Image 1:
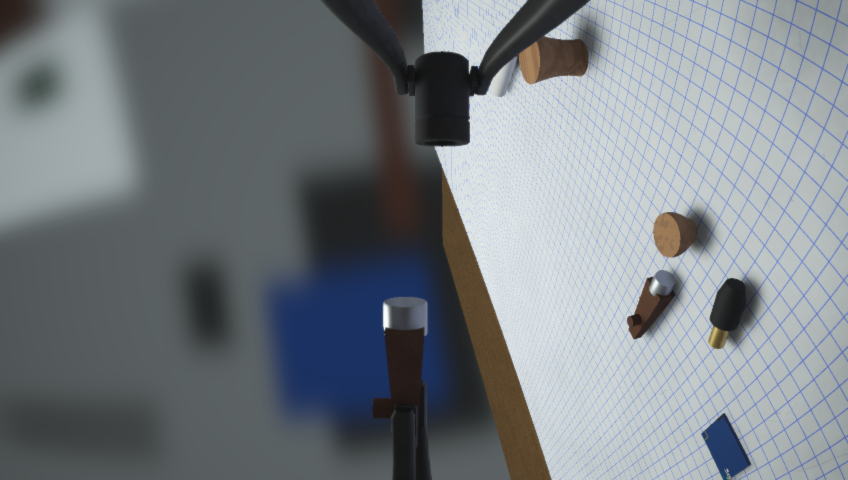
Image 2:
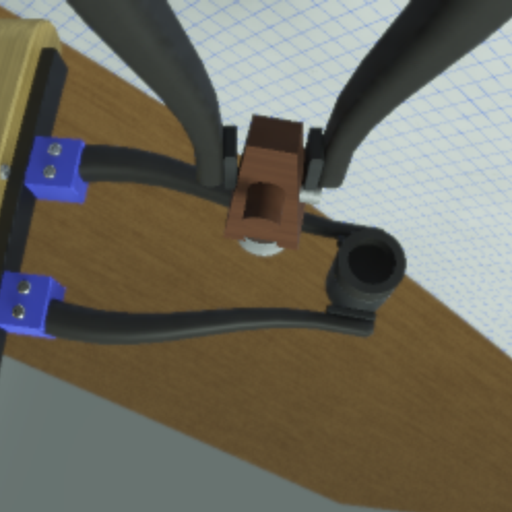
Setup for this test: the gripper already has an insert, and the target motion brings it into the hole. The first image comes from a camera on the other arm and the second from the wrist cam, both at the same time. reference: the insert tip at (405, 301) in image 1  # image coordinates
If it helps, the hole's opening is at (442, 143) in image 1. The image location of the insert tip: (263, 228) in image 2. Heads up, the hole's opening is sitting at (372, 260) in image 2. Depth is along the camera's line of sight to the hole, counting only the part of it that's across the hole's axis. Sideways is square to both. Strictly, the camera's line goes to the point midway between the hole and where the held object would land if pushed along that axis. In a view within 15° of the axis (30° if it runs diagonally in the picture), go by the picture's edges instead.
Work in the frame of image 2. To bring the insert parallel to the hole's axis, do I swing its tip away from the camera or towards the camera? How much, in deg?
0°

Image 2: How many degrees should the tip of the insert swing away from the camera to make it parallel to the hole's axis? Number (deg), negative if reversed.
0

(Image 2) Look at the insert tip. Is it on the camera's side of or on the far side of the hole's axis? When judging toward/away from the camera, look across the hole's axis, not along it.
Camera's side

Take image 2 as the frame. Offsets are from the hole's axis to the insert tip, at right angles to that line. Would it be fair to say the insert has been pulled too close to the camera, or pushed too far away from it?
pulled

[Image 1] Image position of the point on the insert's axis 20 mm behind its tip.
(405, 363)

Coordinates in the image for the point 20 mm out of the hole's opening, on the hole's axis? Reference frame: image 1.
(442, 198)

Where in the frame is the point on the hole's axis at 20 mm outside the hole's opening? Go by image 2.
(384, 241)

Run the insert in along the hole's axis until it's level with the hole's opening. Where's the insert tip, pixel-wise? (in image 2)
(257, 281)

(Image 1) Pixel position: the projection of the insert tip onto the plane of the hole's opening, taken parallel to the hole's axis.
(404, 128)
